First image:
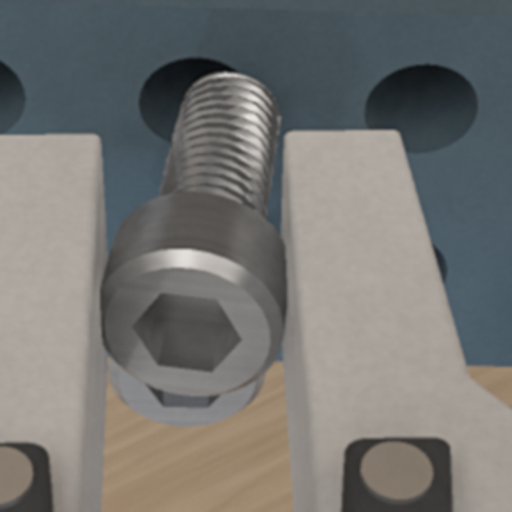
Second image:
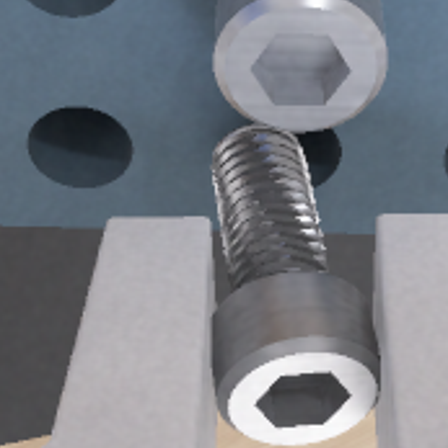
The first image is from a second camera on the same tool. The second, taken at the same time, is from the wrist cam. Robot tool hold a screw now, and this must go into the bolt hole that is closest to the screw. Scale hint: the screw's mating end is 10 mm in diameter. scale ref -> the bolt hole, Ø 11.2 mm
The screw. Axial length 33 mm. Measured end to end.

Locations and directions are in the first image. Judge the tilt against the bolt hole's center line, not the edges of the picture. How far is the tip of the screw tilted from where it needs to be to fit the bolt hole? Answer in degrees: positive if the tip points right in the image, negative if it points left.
+8°

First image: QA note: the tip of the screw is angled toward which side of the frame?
Right

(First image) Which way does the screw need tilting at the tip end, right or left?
Left

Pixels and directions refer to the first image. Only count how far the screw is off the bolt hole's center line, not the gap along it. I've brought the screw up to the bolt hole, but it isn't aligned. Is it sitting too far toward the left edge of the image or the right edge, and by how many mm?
The right edge, 3.5 mm

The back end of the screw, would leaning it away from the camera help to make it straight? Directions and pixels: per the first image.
Yes

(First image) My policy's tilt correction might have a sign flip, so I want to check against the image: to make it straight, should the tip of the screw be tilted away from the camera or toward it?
The tip should be tilted toward the camera.

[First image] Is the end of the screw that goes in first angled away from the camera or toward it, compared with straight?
away
